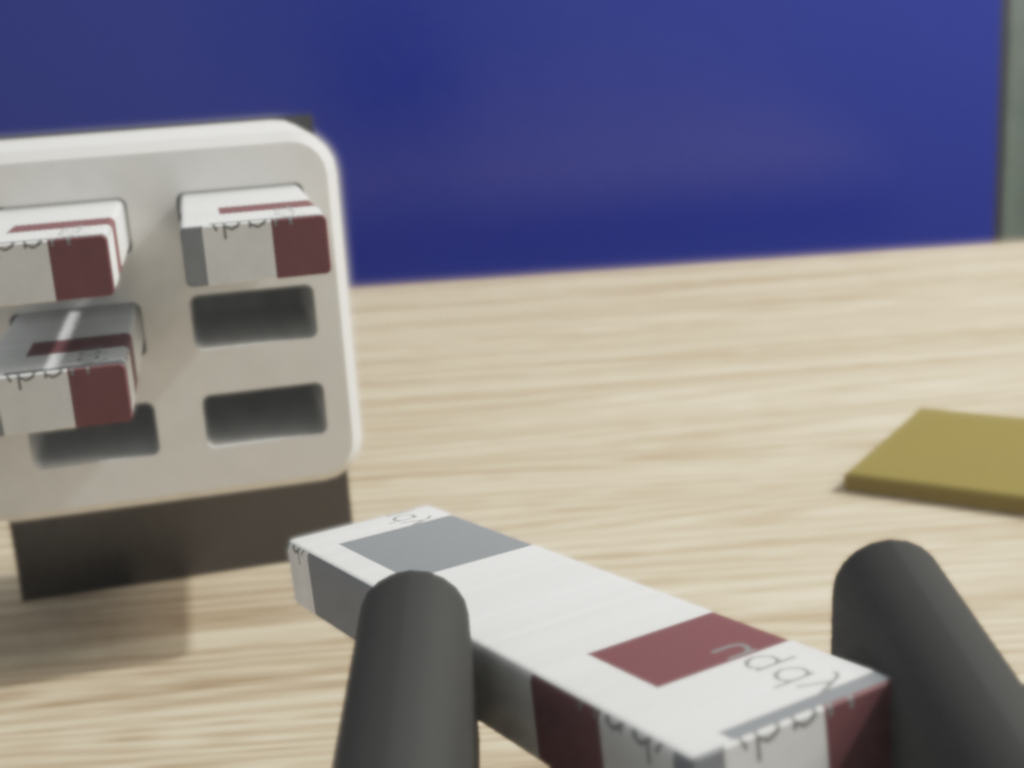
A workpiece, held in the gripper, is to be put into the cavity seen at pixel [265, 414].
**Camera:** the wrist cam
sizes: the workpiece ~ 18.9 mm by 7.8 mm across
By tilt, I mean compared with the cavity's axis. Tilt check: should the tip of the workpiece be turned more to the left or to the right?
right
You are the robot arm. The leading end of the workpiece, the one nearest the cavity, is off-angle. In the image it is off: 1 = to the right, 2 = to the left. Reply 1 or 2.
2
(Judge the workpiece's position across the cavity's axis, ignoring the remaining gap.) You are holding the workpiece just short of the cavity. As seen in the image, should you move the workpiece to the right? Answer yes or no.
No
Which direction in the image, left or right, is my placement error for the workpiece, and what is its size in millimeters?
Right, 7 mm
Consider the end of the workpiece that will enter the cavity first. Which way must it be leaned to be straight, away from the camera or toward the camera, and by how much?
Toward the camera, 4°
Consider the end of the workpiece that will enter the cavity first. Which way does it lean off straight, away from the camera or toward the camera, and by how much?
Away from the camera, 4°
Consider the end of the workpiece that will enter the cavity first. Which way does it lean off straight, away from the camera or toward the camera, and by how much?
Away from the camera, 4°
